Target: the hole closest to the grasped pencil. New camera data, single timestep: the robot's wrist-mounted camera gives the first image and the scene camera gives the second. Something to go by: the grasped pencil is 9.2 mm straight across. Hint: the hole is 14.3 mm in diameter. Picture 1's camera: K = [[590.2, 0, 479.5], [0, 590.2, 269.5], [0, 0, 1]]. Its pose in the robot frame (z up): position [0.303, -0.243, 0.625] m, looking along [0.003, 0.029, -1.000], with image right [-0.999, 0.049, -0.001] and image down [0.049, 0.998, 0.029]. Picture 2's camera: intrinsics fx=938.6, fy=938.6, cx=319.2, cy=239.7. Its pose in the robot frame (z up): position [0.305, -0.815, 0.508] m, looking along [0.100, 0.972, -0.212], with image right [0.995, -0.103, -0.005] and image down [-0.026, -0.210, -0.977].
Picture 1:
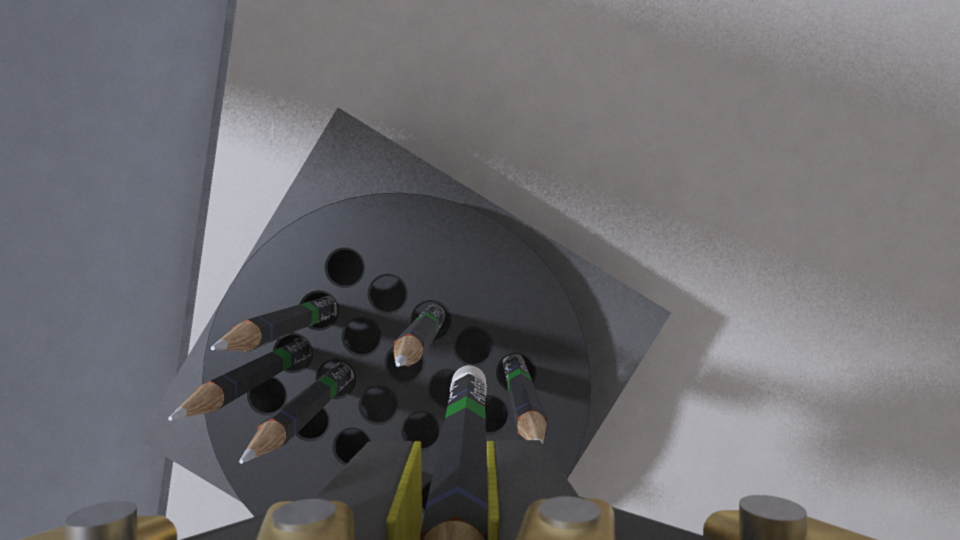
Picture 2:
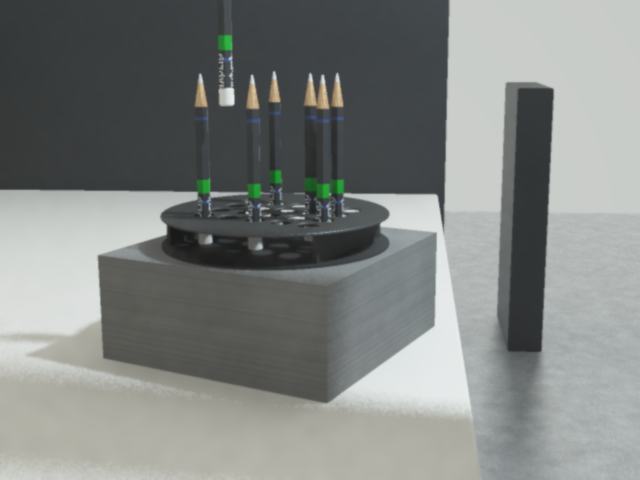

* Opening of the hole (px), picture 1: [473, 346]
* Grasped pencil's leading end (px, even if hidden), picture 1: [469, 381]
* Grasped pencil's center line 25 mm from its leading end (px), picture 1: [467, 405]
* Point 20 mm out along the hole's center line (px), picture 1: [472, 355]
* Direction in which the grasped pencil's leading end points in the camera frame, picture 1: [0.00, -0.03, 1.00]
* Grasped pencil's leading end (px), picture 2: [226, 105]
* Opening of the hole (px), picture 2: [229, 216]
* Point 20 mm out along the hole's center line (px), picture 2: [228, 186]
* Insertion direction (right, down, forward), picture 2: [0.00, 0.98, 0.21]
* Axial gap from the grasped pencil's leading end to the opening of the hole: 72.5 mm
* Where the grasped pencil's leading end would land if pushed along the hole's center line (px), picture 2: [229, 217]
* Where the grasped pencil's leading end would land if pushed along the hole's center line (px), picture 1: [472, 341]

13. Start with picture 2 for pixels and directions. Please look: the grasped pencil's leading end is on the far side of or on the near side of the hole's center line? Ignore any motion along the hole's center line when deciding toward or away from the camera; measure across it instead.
Near side

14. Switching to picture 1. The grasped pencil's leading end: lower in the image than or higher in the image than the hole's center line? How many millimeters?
2.0 mm higher

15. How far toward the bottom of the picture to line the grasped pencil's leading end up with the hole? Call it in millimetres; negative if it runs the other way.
2.0
